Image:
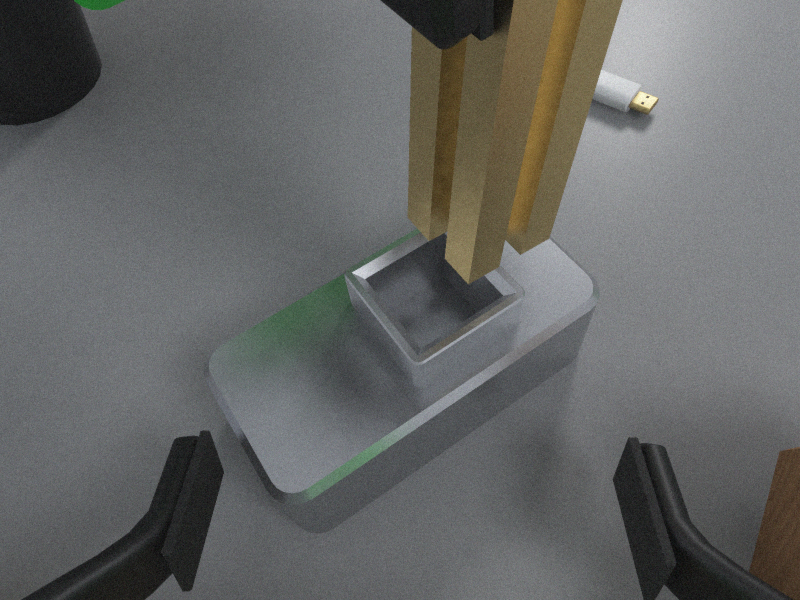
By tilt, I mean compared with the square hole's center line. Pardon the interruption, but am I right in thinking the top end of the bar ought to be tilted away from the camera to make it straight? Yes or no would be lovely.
No
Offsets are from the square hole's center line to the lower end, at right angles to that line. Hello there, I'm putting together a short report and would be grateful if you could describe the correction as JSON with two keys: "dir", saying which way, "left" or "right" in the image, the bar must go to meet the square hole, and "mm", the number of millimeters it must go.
{"dir": "left", "mm": 9}
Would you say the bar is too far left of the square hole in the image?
No
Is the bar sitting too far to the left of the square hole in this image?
No
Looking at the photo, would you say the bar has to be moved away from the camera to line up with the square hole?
No
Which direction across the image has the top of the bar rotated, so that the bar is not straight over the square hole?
Right
